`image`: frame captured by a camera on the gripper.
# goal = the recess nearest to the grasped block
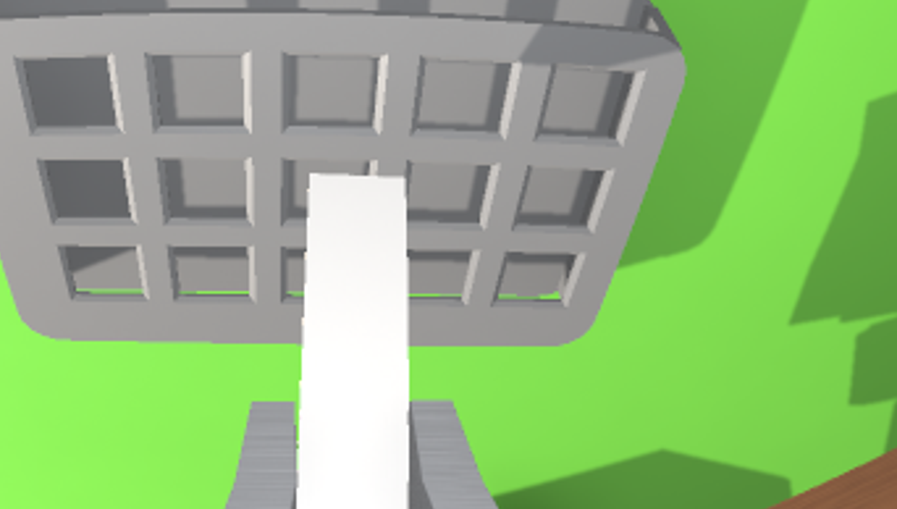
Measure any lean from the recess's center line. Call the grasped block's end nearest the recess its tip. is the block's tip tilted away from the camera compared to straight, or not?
no
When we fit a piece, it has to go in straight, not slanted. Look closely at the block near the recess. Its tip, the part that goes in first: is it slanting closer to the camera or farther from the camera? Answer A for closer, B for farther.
A
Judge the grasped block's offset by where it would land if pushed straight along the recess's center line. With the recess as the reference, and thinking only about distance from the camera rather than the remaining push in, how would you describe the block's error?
Further from the camera than the target
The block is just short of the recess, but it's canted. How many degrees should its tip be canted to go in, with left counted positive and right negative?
+3°
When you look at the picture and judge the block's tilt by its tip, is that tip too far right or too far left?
The tip is too far right.
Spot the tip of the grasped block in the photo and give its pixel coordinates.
(354, 199)
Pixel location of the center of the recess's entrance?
(333, 95)
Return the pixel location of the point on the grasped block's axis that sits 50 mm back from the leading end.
(349, 479)
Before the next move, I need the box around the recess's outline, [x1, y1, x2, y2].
[288, 57, 380, 130]
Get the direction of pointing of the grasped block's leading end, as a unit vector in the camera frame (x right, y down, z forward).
[0.05, -0.91, 0.41]
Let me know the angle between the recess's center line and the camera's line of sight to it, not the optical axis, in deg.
36°
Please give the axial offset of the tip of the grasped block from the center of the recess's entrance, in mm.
25 mm
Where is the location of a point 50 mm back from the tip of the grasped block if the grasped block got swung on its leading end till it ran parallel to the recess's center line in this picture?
(368, 442)
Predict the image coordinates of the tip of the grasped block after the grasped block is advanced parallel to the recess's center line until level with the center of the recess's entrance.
(348, 115)
